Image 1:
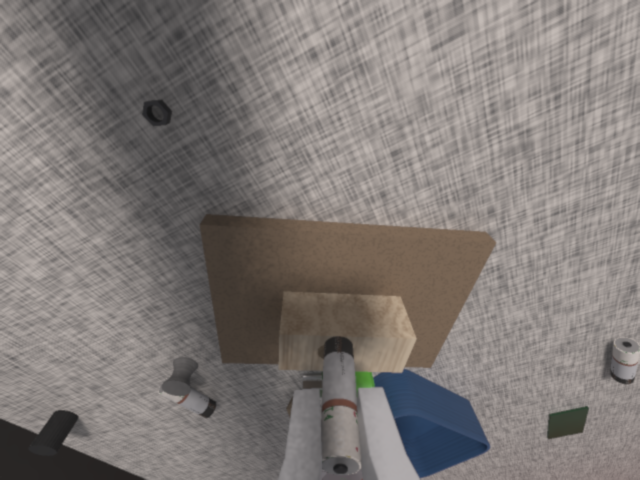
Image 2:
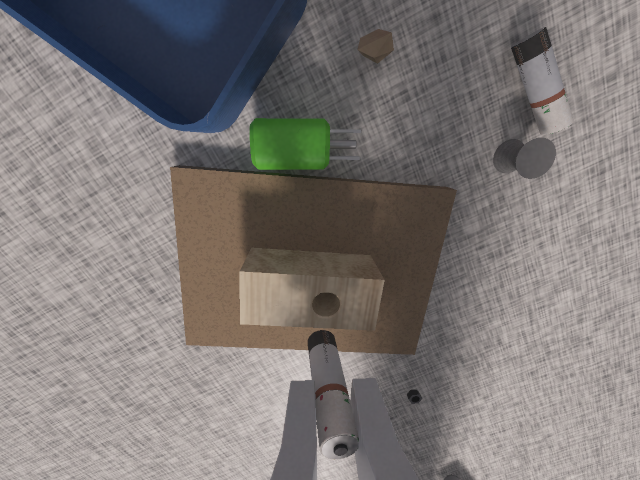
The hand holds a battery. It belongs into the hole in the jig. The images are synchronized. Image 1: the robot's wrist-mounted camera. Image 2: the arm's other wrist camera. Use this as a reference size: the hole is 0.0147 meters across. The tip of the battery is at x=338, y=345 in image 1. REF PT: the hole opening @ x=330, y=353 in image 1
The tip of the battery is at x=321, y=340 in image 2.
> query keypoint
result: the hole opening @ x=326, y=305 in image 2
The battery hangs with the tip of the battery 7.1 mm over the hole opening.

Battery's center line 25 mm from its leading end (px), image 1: x=339, y=394
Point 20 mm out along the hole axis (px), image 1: x=333, y=389
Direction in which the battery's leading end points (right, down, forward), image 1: [0.04, -0.50, 0.87]
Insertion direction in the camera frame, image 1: [-0.03, -0.55, 0.83]
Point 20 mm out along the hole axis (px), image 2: x=329, y=331
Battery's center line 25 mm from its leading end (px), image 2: x=328, y=383
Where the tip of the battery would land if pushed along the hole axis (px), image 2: x=320, y=331
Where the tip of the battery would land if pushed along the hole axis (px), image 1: x=337, y=333

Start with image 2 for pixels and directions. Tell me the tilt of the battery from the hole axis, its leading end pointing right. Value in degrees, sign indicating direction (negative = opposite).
-4

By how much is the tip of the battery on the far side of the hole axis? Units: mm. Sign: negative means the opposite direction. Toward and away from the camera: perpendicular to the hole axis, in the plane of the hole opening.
+15.7

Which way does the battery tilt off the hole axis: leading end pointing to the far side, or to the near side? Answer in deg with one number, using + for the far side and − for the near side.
-4

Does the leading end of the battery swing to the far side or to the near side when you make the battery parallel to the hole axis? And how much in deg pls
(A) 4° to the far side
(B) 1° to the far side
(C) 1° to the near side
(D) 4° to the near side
A

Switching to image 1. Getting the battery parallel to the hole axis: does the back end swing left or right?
Right
